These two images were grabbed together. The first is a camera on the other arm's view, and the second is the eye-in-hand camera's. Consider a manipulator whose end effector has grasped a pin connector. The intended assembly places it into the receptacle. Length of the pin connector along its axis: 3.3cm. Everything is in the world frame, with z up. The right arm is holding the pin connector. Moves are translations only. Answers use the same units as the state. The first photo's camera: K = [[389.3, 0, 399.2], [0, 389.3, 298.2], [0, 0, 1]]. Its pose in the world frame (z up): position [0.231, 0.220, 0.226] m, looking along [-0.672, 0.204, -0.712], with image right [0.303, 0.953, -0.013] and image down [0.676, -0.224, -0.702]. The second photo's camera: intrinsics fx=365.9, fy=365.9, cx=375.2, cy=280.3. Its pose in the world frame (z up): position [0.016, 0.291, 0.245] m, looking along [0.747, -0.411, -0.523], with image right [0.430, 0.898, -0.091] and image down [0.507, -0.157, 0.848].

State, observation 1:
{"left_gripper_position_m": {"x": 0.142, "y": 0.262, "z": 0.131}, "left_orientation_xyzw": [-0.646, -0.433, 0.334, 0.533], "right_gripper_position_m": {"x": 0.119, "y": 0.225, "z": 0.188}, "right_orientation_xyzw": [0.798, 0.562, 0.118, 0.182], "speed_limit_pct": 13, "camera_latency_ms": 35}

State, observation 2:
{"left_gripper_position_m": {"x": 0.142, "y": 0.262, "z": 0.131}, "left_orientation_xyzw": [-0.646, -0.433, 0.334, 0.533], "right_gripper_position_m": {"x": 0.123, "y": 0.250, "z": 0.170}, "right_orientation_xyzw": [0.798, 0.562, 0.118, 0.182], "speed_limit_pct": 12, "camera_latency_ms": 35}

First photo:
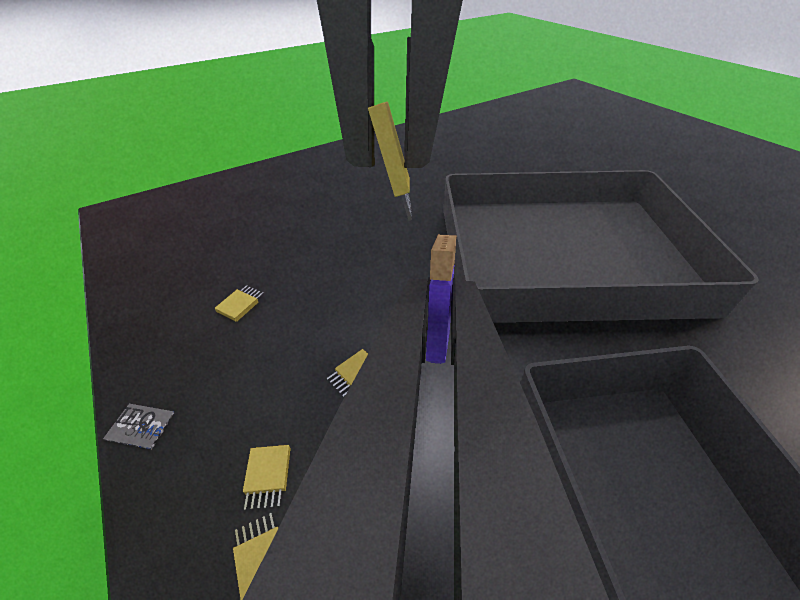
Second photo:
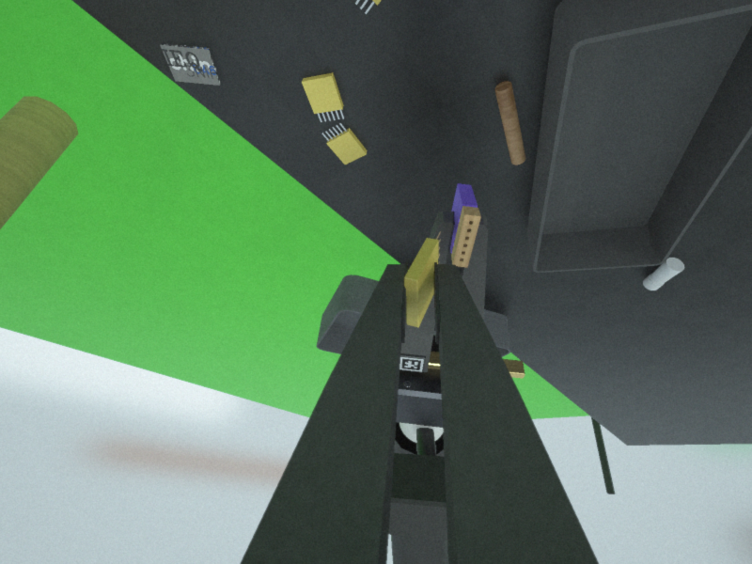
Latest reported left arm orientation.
[-0.646, -0.433, 0.334, 0.533]

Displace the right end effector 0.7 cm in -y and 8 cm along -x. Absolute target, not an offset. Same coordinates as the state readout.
{"x": 0.043, "y": 0.243, "z": 0.170}

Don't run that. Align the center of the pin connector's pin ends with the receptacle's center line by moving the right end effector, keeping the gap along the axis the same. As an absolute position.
{"x": 0.128, "y": 0.261, "z": 0.170}
